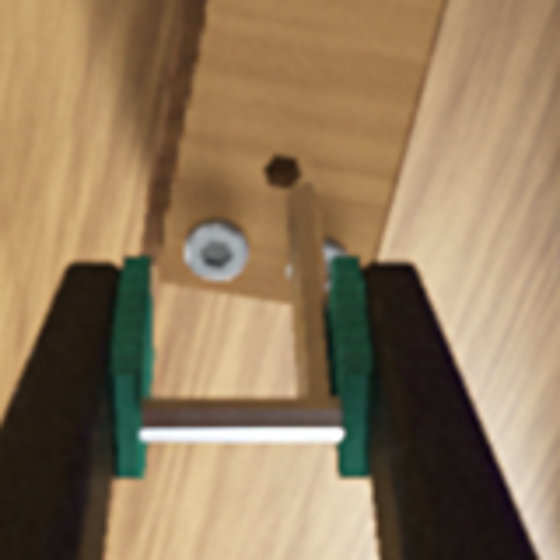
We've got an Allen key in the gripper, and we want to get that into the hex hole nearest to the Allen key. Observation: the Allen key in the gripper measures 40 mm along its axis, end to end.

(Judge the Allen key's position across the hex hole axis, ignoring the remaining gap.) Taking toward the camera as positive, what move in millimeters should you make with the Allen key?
-1.5 mm
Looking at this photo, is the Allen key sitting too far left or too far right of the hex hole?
It's sitting too far right.
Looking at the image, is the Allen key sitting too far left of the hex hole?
No
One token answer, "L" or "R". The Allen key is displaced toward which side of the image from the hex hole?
R
